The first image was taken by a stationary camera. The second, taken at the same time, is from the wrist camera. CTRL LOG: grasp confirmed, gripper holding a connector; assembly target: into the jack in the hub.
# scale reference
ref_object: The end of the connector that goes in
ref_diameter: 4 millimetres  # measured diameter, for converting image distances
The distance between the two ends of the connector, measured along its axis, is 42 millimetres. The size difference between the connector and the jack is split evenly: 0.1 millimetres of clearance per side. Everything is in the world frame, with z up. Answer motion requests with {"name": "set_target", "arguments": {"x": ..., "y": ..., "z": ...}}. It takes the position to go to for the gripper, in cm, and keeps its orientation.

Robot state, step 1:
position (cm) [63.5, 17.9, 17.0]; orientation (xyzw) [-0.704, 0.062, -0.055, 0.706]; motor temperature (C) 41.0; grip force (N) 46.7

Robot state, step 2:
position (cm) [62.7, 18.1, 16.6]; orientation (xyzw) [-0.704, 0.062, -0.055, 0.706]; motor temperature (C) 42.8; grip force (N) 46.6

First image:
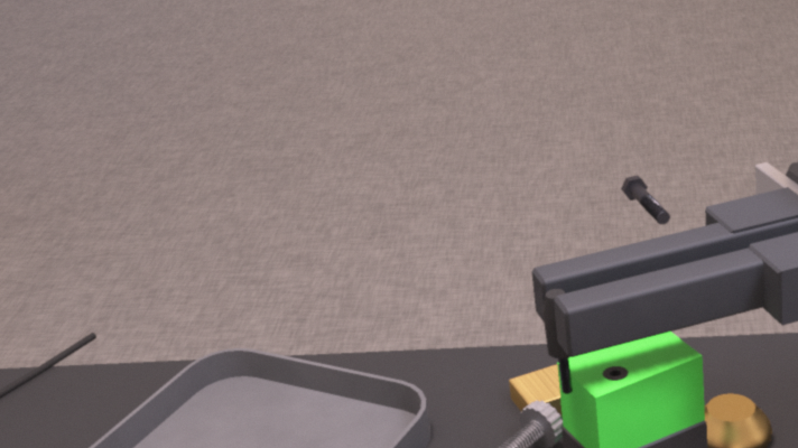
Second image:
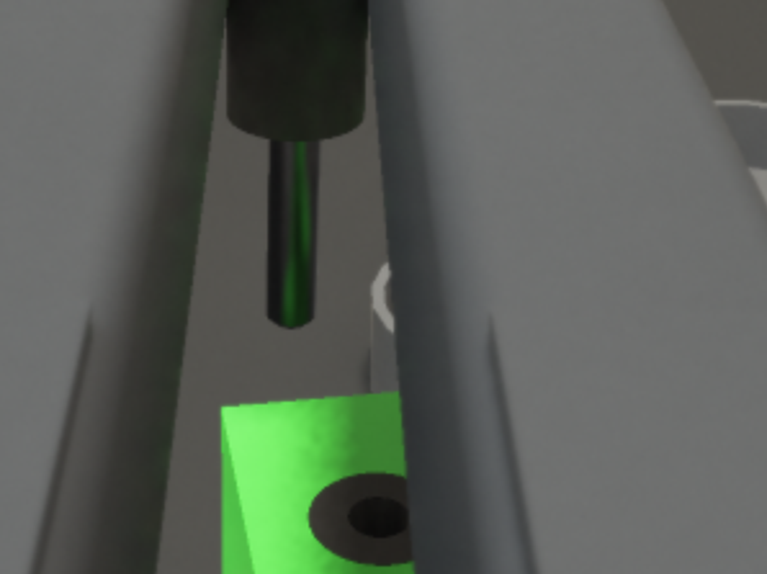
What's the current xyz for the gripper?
[62.7, 18.1, 16.6]
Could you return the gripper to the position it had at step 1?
{"name": "set_target", "arguments": {"x": 63.5, "y": 17.9, "z": 17.0}}
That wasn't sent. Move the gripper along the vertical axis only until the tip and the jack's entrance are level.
{"name": "set_target", "arguments": {"x": 62.7, "y": 18.1, "z": 16.4}}
